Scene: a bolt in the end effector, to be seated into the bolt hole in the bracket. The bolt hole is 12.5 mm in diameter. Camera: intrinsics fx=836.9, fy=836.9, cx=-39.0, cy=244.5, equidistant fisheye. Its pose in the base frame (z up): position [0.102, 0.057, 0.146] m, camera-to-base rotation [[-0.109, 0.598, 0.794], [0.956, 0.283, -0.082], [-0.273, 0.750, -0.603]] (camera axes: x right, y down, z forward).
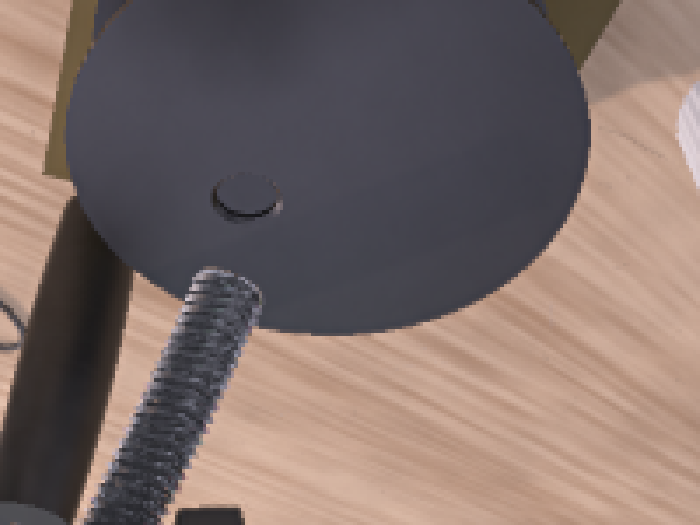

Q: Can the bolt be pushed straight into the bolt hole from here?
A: No. Tilt the bolt's rear end 16° right and 14° towards the camera, pivoting on its tip. Move the bolt 1.6 mm right and 14.6 mm away from the camera. Then slide it straight in.

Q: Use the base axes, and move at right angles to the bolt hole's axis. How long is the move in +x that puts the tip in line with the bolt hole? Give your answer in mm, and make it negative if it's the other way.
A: 13.4

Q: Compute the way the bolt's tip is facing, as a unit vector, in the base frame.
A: [-0.30, 0.20, -0.93]

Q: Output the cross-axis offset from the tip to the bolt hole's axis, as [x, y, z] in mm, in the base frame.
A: [13.4, 6.1, 0.0]

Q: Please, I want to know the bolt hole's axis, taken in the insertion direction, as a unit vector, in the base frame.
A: [0.00, 0.00, -1.00]

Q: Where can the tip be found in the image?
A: x=231, y=286

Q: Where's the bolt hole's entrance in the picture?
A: x=247, y=200

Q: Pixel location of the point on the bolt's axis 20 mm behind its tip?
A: x=181, y=398

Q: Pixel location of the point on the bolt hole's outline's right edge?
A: x=278, y=202

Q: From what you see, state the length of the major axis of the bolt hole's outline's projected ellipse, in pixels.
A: 62

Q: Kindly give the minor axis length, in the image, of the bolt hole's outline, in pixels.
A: 44

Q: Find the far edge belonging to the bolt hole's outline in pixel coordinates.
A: x=245, y=221

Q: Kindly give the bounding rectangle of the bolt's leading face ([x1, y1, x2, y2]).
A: [198, 266, 264, 305]

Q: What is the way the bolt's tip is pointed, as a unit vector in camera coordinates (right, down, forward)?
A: [0.48, -0.82, 0.31]

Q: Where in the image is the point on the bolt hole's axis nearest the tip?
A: x=235, y=340

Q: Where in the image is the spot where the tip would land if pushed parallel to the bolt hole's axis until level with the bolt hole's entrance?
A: x=242, y=144

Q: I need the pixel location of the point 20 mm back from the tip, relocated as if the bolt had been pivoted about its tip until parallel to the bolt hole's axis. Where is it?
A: x=219, y=394

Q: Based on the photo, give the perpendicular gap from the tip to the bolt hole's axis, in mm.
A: 14.7
